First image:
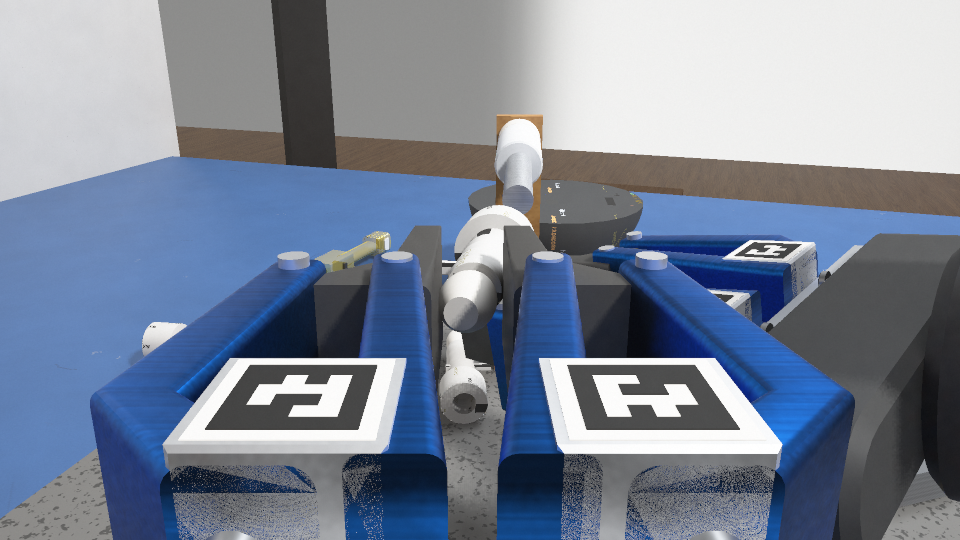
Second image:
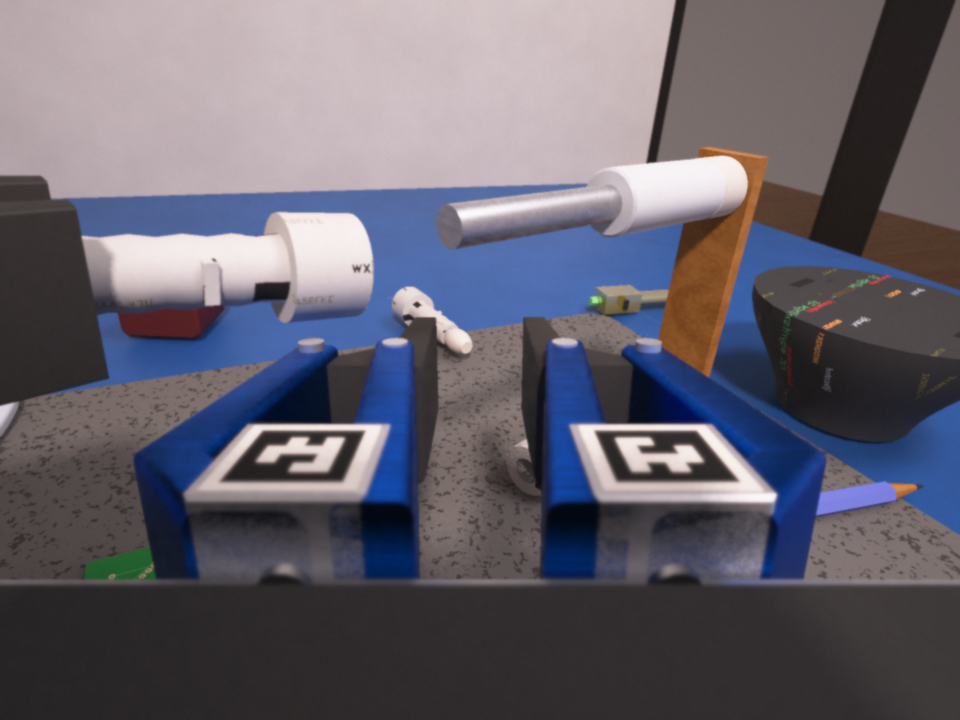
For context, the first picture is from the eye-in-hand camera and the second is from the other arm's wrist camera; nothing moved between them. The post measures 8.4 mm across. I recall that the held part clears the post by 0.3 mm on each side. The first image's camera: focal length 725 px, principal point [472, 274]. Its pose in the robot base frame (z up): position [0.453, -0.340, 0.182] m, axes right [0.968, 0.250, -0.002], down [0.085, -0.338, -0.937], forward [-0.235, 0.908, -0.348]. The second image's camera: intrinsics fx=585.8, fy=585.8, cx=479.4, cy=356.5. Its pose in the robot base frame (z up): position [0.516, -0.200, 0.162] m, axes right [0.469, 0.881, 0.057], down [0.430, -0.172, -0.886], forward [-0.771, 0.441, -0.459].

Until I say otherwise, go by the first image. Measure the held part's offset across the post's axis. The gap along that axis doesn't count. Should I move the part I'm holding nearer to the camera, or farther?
I should move it nearer.

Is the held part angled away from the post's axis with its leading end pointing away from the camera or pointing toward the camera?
away

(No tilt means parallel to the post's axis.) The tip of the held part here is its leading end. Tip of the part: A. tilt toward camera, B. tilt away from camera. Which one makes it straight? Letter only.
A

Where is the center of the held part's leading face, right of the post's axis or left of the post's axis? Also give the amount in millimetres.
left, 4.2 mm

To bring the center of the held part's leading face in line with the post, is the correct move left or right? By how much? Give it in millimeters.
right, 4.2 mm

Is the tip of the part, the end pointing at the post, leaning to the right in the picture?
Yes
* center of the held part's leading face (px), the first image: [499, 241]
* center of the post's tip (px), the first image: [517, 200]
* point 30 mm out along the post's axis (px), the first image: [517, 233]
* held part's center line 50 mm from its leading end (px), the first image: [469, 296]
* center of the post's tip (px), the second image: [448, 227]
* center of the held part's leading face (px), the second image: [352, 265]
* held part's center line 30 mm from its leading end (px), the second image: [166, 273]
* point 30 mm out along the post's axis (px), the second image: [296, 250]
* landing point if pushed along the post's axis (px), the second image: [434, 251]
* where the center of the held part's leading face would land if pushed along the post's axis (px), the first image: [501, 221]
